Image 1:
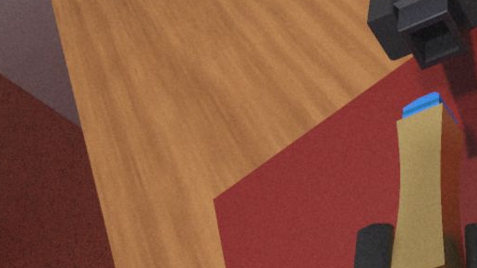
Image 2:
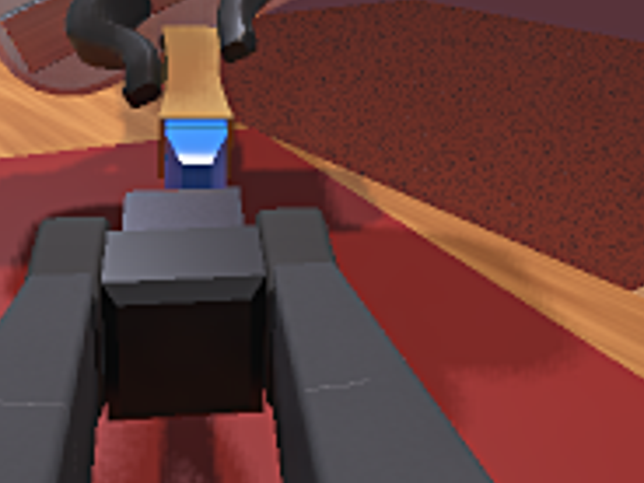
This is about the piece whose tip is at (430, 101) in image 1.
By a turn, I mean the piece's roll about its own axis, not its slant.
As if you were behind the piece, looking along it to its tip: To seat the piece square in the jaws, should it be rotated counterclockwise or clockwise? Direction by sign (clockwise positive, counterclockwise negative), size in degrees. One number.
28

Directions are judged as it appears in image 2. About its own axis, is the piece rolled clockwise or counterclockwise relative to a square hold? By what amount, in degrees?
28° clockwise

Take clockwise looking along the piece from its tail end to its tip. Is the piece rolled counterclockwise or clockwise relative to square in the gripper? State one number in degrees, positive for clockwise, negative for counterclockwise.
-28
